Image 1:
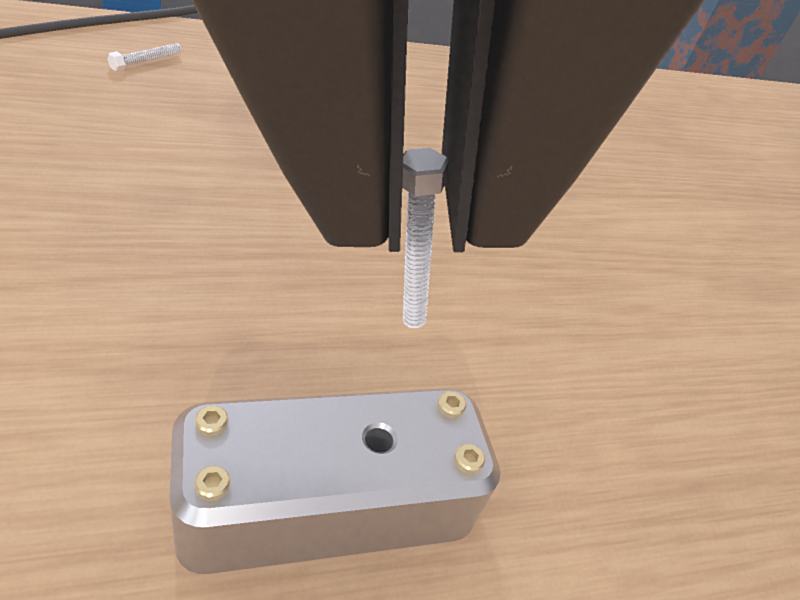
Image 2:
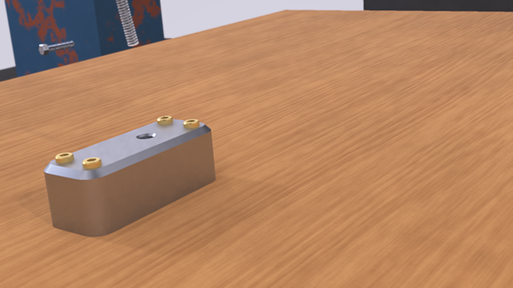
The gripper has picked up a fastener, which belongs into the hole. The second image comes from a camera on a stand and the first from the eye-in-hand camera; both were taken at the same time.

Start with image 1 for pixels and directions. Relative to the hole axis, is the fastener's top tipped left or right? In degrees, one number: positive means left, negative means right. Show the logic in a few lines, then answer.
Tip at x=414, y=320
20 mm back along its center line: x=422, y=187
If it were straight, that would be at x=454, y=188
The difference has a component of 31.2 px left
At about 9.62 px/mm, that's 31.2 / 9.62 = 3.2 mm
Its top leans asin(3.2 / 20) = 9° that way, so its tip points right
Final answer: 9
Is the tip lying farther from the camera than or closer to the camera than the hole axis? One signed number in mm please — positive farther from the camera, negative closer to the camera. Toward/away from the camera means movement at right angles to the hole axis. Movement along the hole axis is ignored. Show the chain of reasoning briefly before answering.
Image 1: tip at x=414, y=320, hole at x=379, y=438
Image 2: tip at x=133, y=44, hole at x=146, y=136
Let g be the gap along the axis, d the offset away from image 1's camera, and s the offset to the right in image 1
s ≈ -0.2 mm
In image 1 it looks 15.0 mm out along the axis: 0.57 g + 0.82 d = 15.0
In image 2 it looks 24.3 mm out along the axis: 0.96 g + 0.25 d + 0.09 s = 24.3
Solving: g = 25.1 mm, d = 0.8 mm
Final answer: 0.8
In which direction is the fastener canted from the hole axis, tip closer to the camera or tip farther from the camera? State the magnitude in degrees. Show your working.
If it were straight, the fastener would be seen about 46° from end-on
It's seen about 44° from end-on
Its top leans 46 - 44 = 2° closer to the camera, so its tip points farther from the camera
Final answer: 2 degrees farther
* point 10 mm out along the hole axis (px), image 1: x=392, y=398
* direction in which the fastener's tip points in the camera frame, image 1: [-0.03, 0.72, 0.69]
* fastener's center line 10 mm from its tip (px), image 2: x=123, y=7
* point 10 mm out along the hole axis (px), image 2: x=141, y=100
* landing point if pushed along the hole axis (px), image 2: x=144, y=135
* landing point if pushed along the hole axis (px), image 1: x=379, y=433
